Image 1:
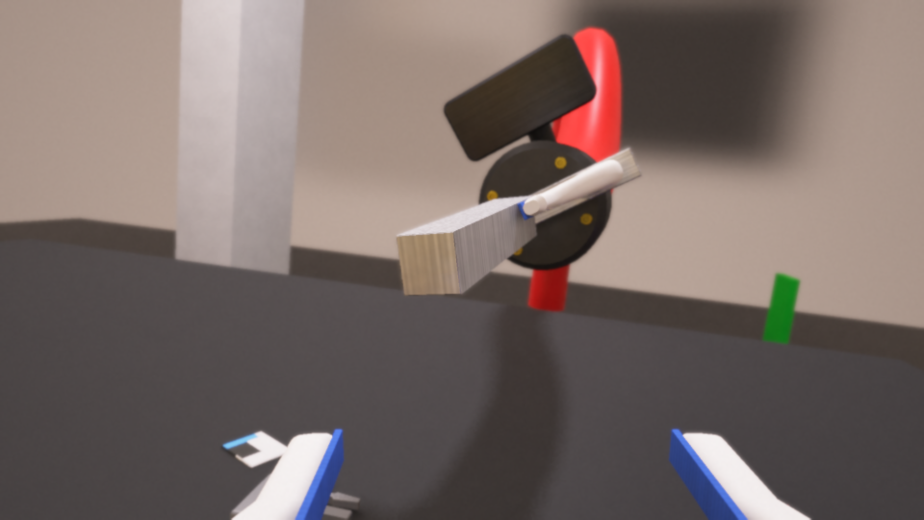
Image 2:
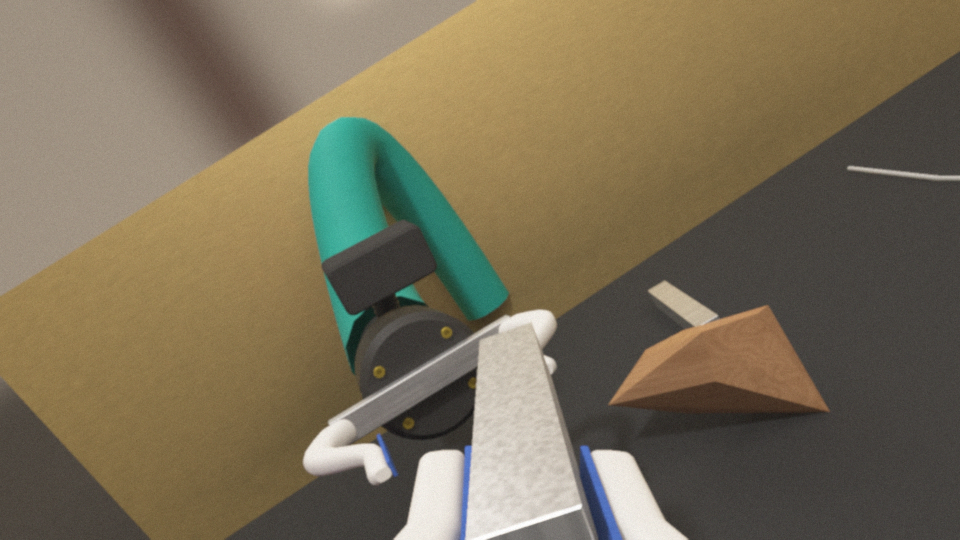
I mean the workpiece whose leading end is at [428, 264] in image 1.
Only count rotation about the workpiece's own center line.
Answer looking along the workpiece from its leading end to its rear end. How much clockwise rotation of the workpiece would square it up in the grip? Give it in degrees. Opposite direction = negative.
-20
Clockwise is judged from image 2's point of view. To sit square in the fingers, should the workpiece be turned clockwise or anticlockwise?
clockwise
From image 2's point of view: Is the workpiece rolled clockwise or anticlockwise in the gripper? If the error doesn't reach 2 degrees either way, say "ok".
anticlockwise
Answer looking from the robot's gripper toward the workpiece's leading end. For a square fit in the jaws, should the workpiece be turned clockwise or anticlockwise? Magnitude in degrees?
clockwise, 20 degrees
